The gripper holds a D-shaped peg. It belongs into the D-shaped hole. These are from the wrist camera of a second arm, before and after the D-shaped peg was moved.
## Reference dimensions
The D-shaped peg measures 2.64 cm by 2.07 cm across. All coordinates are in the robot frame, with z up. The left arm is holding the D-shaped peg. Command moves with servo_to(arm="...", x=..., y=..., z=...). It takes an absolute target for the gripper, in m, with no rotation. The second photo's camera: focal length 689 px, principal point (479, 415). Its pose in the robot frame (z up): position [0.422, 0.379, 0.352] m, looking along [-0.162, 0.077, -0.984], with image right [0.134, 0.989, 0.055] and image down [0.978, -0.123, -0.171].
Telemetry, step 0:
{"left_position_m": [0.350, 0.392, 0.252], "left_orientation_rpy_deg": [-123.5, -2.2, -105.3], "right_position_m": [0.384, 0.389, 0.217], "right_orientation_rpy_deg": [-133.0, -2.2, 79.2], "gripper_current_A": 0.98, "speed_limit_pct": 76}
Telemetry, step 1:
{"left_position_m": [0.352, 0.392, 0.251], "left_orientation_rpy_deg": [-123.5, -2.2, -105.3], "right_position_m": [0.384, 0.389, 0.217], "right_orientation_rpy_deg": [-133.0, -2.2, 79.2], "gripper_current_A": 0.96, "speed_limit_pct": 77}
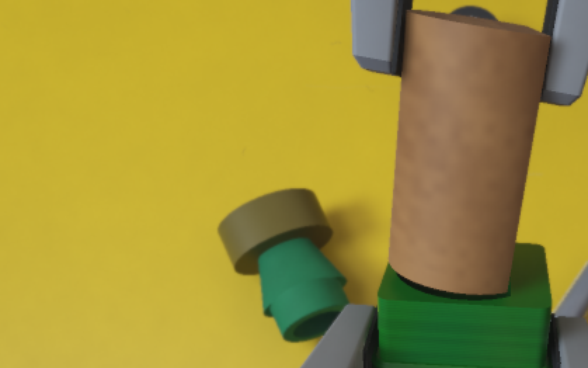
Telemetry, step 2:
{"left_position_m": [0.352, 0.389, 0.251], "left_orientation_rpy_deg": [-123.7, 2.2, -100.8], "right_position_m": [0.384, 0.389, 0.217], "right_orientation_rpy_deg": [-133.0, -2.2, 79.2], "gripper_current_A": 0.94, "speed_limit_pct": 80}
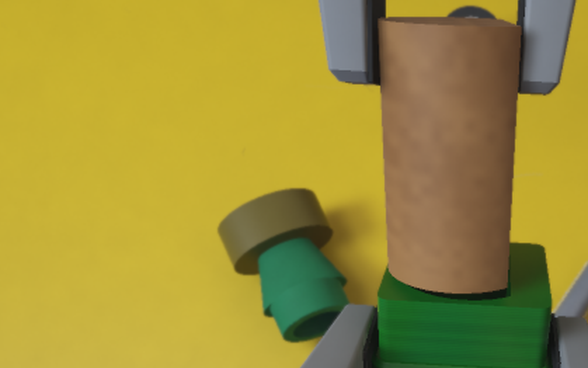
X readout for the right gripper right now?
0.384 m
